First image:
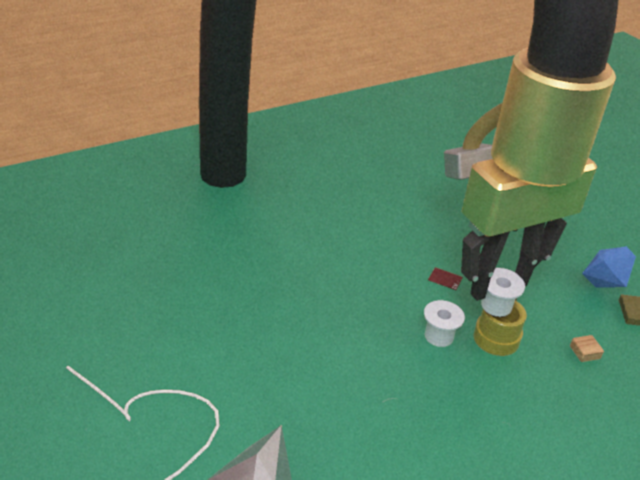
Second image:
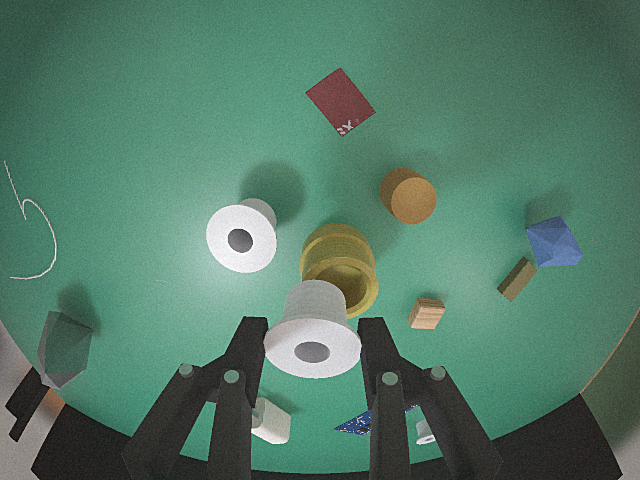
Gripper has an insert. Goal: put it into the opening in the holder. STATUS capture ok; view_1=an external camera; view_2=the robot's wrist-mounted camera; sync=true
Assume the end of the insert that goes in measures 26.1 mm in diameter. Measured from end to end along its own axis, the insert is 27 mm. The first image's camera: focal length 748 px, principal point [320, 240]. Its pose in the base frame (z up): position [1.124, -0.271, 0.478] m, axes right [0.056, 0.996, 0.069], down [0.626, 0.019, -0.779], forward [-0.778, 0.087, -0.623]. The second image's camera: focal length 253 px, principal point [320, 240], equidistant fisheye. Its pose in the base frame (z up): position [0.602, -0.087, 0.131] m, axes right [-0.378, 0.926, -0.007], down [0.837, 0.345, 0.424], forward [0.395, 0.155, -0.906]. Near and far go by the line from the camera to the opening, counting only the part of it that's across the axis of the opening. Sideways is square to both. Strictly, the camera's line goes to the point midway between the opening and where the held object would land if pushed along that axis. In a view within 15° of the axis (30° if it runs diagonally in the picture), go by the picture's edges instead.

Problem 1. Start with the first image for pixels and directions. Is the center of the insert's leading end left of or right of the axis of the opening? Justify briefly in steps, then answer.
Leading end at [496, 305], opening at [505, 310]
Gap along the axis ≈ 9.9 mm
Pushed straight in, it lands at [494, 313]
Its miss has a component of 9.7 px left
Scale that way ≈ 1.19 px/mm
Offset = 9.7 / 1.19 = 8.2 mm
Answer: left
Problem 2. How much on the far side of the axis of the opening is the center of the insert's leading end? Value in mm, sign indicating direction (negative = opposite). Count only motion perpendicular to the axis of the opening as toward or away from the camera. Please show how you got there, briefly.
The first image: leading end at [496, 305], opening at [505, 310]
The second image: leading end at [315, 303], opening at [339, 291]
Let g be the gap along the axis, d the offset away from the first image's camera, and s the offset to the right in the first image
s ≈ -8.2 mm
In the first image it looks 2.4 mm out along the axis: 0.75 g + 0.66 d + 0.01 s = 2.4
In the second image it looks 4.2 mm out along the axis: 0.6 g - 0.47 d + 0.65 s = 4.2
Solving: g = 10.0 mm, d = -7.6 mm
Answer: -7.6
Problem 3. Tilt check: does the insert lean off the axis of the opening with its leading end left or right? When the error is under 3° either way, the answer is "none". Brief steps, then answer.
Leading end at [496, 305]
20 mm back along its center line: [501, 288]
If it were straight, that would be at [501, 287]
The difference has a component of 0.2 px right
At about 1.22 px/mm, that's 0.2 / 1.22 = 0.2 mm
Its rear end leans asin(0.2 / 20) = 1° that way, so its leading end points left
Answer: none
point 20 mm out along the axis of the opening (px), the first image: [510, 293]
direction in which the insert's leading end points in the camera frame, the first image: [-0.06, 0.76, 0.65]
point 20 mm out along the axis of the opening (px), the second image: [342, 320]
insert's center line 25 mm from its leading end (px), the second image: [312, 348]
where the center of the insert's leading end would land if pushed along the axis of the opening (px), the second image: [315, 290]
